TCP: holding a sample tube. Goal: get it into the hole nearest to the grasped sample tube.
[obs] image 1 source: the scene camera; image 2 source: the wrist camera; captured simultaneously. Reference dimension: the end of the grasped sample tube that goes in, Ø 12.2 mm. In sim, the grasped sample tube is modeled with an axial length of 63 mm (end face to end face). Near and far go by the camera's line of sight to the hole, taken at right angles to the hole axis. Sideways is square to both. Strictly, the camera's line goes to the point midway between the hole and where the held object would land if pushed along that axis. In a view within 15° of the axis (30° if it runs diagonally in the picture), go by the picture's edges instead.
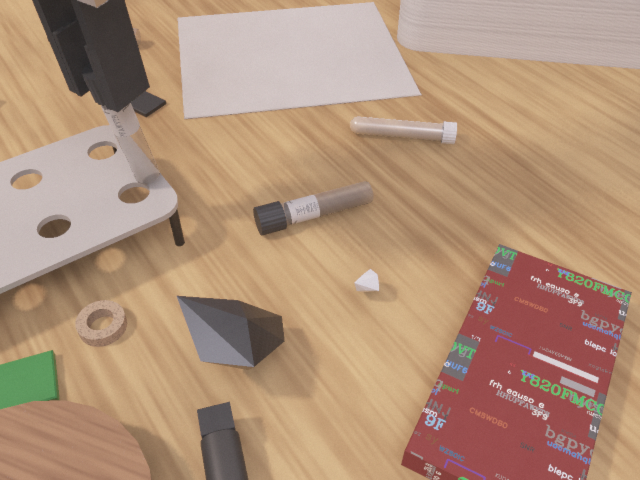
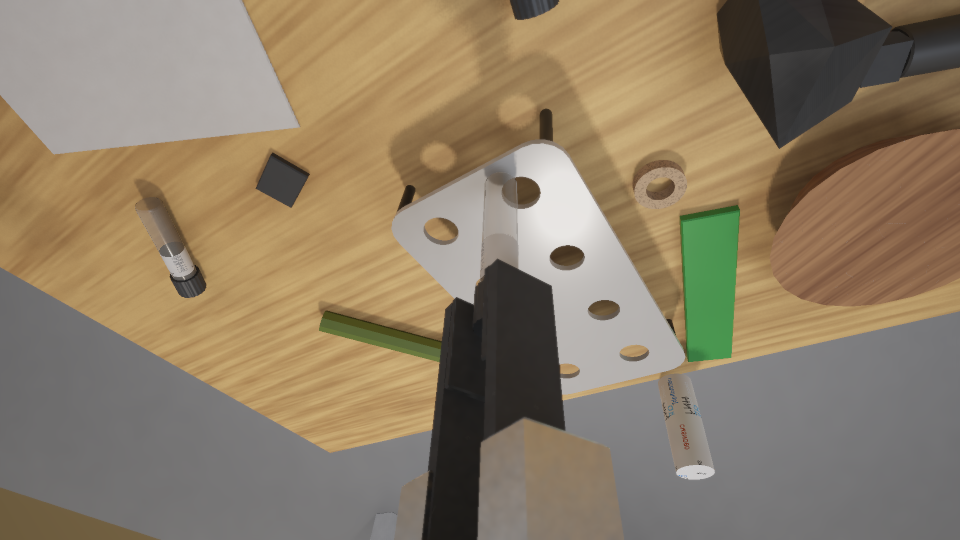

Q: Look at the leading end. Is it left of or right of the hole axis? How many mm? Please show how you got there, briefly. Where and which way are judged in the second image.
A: Leading end at [500, 183], hole at [521, 193]
Gap along the axis ≈ 3.5 mm
Pushed straight in, it lands at [501, 178]
Its miss has a component of 20.8 px left
Scale that way ≈ 2.6 px/mm
Offset = 20.8 / 2.6 = 8.0 mm
Answer: Left, 8.0 mm

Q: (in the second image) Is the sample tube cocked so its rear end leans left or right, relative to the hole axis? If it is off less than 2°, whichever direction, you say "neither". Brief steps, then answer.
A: Leading end at [500, 183]
30 mm back along its center line: [499, 243]
If it were straight, that would be at [495, 235]
The difference has a component of 5.2 px right
At about 3.02 px/mm, that's 5.2 / 3.02 = 1.7 mm
Its rear end leans asin(1.7 / 30) = 3° that way, so its leading end points left
Answer: Right

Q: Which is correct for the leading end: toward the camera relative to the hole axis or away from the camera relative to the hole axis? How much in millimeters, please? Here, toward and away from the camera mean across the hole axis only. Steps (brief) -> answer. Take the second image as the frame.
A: The second image: leading end at [500, 183], hole at [521, 193]
The first image: leading end at [148, 176], hole at [133, 192]
Let g be the gap along the axis, d the offset away from the second image's camera, and s the offset to the right in the second image
s ≈ -8.0 mm
In the second image it looks -3.3 mm out along the axis: 0.58 g + 0.82 d + 0.03 s = -3.3
In the first image it looks 8.7 mm across the axis (right is positive): -0.93 d - 0.36 s = 8.7
Solving: g = 3.6 mm, d = -6.3 mm
Answer: Toward, 6.3 mm

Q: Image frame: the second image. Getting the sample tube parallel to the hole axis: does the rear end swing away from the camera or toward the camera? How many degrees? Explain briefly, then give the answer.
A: If it were straight, the sample tube would be seen about 34° from end-on
It's seen about 41° from end-on
Its rear end leans 41 - 34 = 7° away from the camera, so its leading end points toward the camera
Answer: Toward, 7°
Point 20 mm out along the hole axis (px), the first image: [124, 161]
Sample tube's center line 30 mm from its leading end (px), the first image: [127, 129]
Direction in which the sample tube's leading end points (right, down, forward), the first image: [0.11, 0.63, 0.77]
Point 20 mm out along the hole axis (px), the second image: [519, 226]
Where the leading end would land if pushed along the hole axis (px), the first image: [149, 181]
